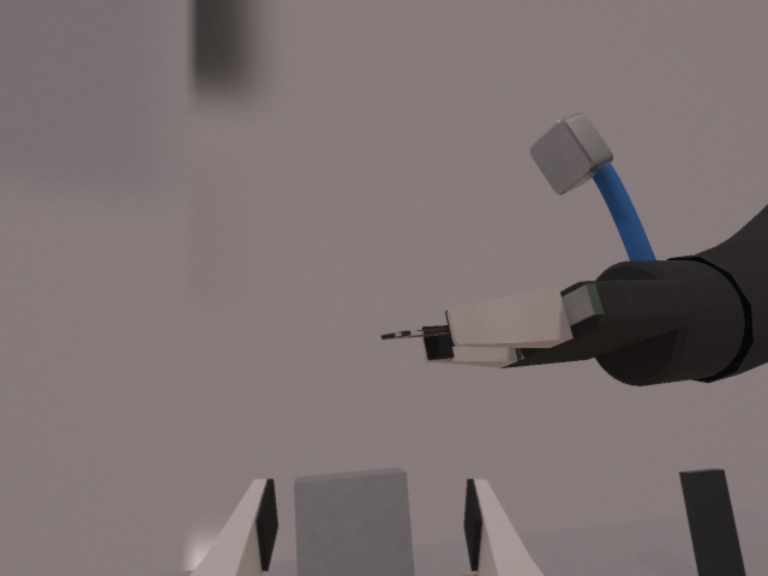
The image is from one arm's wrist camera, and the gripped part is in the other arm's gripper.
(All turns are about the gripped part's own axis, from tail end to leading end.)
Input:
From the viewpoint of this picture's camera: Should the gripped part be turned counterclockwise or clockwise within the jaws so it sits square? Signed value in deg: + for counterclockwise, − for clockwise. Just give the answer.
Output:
12
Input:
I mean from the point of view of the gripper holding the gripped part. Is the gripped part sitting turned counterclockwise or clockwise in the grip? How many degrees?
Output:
counterclockwise, 12 degrees
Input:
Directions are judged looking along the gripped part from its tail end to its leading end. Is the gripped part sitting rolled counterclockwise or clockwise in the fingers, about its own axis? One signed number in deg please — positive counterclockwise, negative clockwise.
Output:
12
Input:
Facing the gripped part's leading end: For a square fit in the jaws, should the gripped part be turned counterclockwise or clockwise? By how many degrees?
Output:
counterclockwise, 12 degrees
